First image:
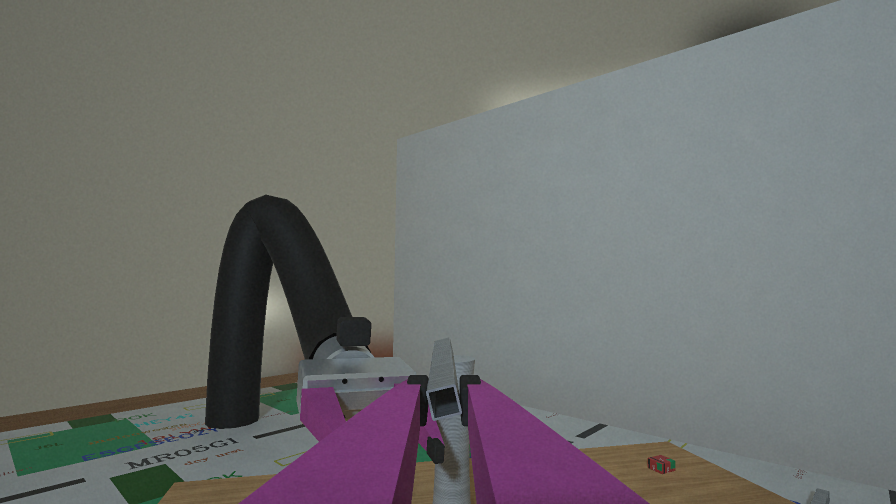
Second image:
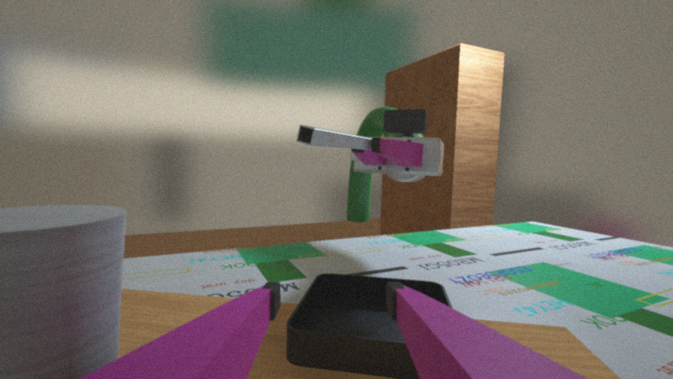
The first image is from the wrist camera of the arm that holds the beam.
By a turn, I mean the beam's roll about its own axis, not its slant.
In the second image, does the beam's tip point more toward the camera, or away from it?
toward
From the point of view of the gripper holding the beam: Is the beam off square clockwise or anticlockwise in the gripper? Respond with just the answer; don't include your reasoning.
anticlockwise
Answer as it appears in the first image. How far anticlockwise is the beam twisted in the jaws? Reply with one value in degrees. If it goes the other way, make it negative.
13
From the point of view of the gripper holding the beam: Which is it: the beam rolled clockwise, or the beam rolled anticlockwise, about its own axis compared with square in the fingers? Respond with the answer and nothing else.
anticlockwise
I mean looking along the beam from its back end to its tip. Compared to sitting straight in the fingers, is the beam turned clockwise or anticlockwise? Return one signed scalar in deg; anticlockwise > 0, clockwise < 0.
13
